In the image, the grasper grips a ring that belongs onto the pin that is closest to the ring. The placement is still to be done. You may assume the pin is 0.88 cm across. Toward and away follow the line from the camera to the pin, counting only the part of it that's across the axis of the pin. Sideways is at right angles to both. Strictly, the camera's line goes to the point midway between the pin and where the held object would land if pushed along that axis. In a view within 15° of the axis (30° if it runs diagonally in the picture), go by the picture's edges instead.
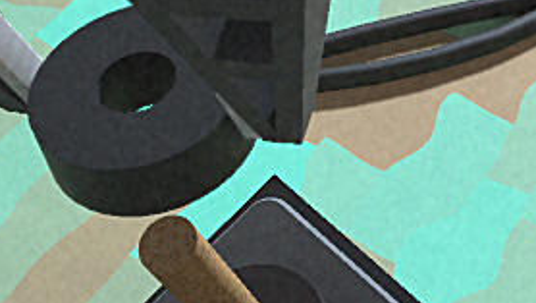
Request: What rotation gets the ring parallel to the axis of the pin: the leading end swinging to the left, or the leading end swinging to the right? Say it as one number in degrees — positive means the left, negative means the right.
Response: -14

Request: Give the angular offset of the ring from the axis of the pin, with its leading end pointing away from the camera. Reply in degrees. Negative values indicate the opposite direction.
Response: -5
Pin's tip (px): (167, 244)
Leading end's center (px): (153, 133)
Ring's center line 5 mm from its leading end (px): (142, 101)
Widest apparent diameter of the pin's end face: 65 px
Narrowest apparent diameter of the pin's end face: 52 px
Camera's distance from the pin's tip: 15.3 cm
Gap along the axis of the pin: 22.9 mm
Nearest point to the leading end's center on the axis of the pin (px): (92, 161)
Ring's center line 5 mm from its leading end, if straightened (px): (135, 110)
